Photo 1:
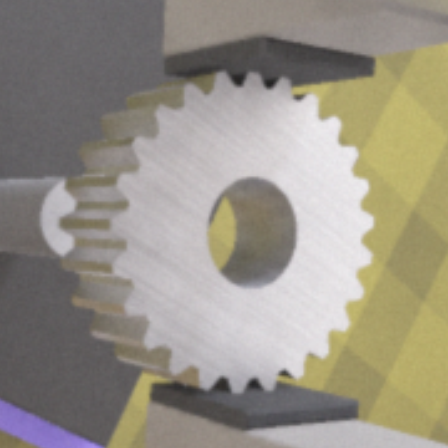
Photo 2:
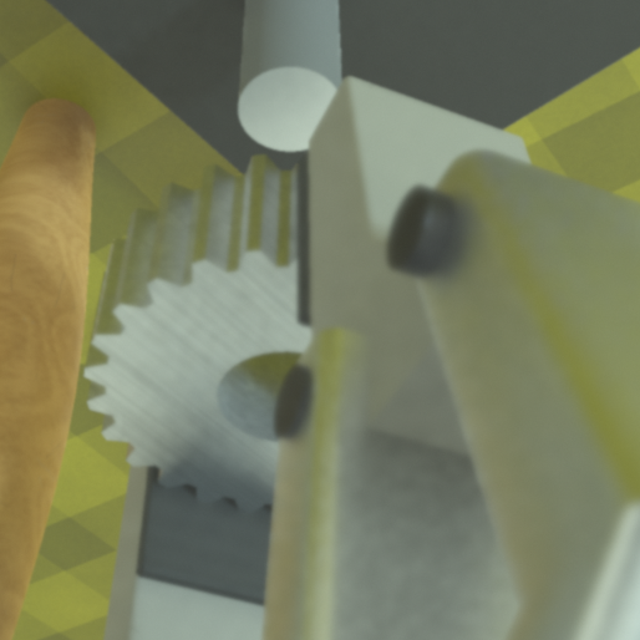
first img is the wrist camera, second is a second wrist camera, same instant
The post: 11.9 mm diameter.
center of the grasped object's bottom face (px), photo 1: (193, 231)
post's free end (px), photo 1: (78, 218)
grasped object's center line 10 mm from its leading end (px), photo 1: (242, 232)
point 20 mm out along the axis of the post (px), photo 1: (151, 221)
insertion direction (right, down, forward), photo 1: [-0.57, -0.04, 0.82]
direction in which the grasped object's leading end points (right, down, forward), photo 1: [-0.56, -0.03, 0.83]
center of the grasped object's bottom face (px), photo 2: (289, 300)
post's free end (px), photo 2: (290, 110)
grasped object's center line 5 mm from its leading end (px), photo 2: (288, 339)
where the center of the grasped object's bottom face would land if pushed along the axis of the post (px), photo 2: (291, 117)
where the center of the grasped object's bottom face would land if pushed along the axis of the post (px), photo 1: (82, 225)
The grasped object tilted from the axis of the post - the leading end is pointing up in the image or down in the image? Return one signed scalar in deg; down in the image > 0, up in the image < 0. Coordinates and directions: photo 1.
0.6
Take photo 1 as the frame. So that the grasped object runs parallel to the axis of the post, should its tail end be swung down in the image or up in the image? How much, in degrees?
down, 0.6 deg
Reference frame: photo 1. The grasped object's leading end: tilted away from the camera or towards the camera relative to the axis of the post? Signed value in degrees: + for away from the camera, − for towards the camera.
1.0
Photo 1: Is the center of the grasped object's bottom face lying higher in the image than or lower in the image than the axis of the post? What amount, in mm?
lower, 0.9 mm
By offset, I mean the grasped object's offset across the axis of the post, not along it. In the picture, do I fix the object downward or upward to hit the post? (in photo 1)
Fix it upward in the picture.
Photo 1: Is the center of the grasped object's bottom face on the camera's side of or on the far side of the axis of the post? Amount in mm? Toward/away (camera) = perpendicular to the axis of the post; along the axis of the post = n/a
far side, 0.6 mm
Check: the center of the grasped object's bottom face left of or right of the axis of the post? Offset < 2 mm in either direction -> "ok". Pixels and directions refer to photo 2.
ok
